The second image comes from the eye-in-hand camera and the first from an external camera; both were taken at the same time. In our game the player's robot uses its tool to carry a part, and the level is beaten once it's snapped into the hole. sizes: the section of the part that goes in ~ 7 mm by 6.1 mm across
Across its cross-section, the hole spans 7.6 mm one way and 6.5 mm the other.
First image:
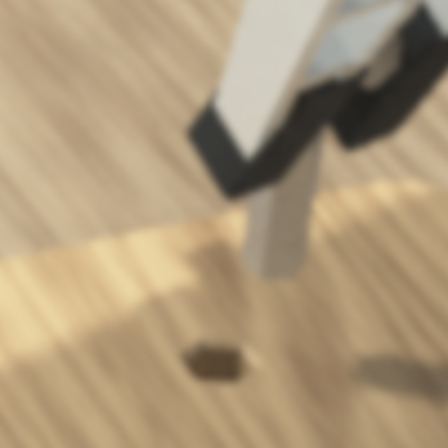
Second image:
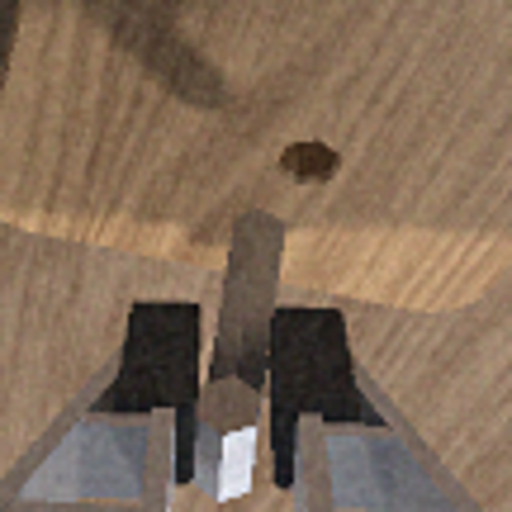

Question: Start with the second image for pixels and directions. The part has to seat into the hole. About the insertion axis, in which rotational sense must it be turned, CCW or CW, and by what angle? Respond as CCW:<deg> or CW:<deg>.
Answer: CW:15.1

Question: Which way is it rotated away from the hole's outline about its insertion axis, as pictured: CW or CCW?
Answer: CCW

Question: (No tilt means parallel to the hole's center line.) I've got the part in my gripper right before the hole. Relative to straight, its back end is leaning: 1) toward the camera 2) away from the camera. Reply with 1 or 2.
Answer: 1

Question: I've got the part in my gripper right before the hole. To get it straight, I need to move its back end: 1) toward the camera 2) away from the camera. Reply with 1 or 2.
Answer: 2

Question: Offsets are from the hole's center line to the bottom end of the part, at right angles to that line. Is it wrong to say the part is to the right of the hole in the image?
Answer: Yes

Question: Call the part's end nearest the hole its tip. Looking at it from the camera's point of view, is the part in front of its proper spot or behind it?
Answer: front

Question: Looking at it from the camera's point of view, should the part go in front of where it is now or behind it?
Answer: behind

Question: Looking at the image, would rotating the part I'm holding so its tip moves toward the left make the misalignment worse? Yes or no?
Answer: No

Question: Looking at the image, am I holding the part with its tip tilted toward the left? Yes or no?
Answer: No
